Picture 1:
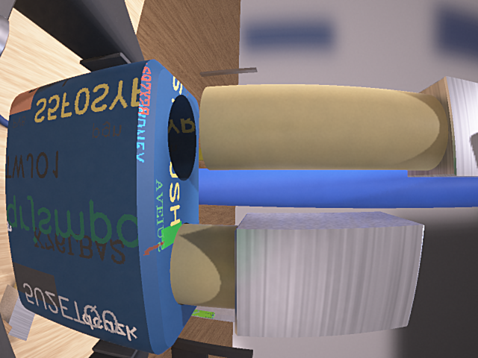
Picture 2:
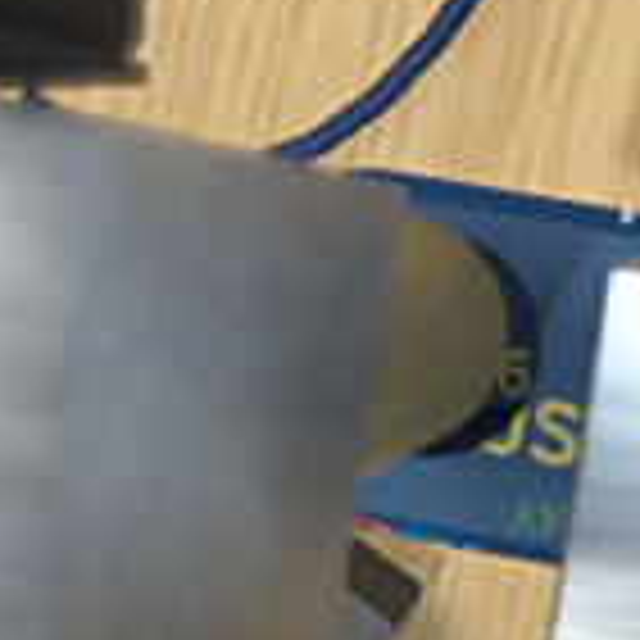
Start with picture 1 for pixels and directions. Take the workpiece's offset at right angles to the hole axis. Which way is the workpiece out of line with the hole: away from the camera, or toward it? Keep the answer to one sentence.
It is out of line away from the camera.
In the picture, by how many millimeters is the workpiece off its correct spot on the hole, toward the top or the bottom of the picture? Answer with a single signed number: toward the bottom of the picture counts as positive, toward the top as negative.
-2.1 mm
